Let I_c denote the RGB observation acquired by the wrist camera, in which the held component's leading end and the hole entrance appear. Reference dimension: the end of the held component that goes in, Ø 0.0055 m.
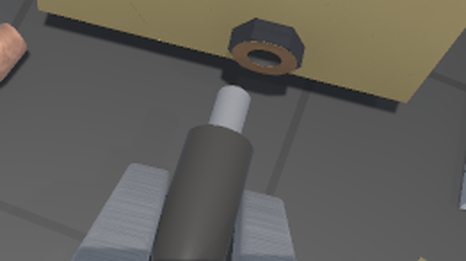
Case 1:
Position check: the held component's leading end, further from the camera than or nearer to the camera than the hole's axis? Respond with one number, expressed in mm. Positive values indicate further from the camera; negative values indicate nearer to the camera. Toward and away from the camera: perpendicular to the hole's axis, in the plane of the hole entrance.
-2.9
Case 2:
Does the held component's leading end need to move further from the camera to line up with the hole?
yes
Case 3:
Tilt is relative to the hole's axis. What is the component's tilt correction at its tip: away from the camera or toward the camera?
The tip needs 11° toward the camera.
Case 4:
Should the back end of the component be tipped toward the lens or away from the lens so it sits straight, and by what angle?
Away from the lens, 11°
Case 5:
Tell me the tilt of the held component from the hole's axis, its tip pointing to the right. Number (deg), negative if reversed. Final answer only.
3
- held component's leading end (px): (235, 92)
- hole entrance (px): (264, 58)
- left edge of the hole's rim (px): (247, 54)
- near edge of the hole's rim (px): (266, 50)
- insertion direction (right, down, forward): [0.19, -0.88, 0.43]
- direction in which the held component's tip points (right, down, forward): [0.21, -0.77, 0.60]
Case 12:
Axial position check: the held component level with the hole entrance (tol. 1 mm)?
no
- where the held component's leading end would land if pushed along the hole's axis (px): (246, 46)
